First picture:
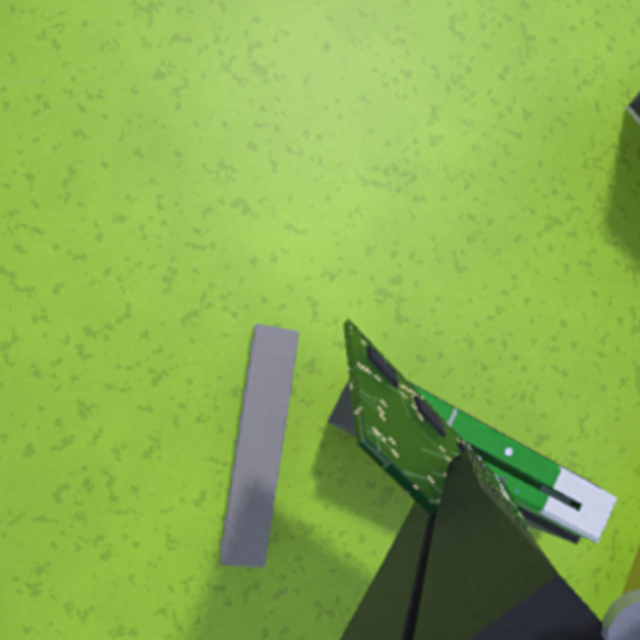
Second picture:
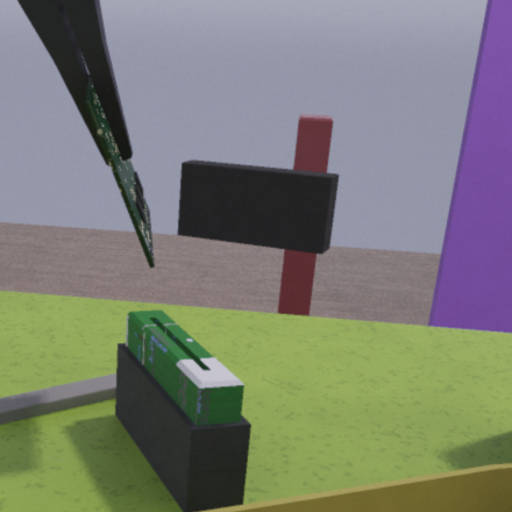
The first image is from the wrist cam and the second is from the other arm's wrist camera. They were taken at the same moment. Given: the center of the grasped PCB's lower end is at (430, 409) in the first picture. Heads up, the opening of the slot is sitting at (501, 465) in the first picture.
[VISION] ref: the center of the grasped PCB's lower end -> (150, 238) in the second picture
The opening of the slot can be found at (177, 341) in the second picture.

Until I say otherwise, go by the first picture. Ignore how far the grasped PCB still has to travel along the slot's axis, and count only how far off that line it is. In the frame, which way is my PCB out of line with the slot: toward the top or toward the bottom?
top

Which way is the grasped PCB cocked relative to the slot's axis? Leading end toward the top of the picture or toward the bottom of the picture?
up

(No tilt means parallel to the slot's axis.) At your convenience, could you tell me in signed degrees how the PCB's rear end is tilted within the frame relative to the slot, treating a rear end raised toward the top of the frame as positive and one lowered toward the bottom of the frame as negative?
-24°

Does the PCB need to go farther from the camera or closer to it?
Farther from the camera, by 32.3 mm.

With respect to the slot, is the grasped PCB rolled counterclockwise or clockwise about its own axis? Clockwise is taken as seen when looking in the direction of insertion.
clockwise

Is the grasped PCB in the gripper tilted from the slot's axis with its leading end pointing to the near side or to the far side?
far side
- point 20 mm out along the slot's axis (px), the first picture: (539, 473)
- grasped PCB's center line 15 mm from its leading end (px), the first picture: (441, 440)
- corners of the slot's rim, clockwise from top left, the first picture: (417, 414), (582, 503), (579, 512), (413, 423)
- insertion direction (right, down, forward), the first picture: [-0.30, -0.01, 0.95]
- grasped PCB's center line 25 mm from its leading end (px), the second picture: (124, 170)
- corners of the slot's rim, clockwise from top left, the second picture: (148, 317), (155, 317), (211, 370), (203, 370)
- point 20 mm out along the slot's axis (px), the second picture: (181, 281)
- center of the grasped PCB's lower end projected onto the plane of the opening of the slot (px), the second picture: (146, 312)
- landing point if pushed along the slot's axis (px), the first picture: (394, 407)
